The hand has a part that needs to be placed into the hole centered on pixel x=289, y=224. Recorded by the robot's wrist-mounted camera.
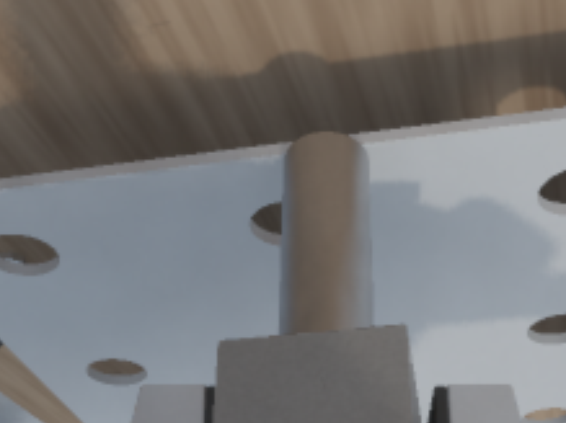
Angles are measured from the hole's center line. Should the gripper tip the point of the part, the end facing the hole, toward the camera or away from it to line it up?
Toward the camera
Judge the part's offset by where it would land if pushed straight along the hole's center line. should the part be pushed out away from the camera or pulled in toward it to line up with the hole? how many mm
pushed out away from the camera, 16.1 mm
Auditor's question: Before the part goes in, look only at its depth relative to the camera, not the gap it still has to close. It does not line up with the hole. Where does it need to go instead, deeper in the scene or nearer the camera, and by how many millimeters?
Deeper in the scene, 16.1 mm
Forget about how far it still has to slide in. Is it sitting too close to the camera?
Yes
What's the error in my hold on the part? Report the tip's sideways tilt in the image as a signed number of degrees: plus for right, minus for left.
2°
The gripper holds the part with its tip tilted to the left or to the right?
The tip is tilted to the right.
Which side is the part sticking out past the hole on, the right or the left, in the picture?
right
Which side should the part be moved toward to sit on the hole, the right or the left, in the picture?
left
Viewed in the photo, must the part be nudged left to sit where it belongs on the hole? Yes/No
Yes
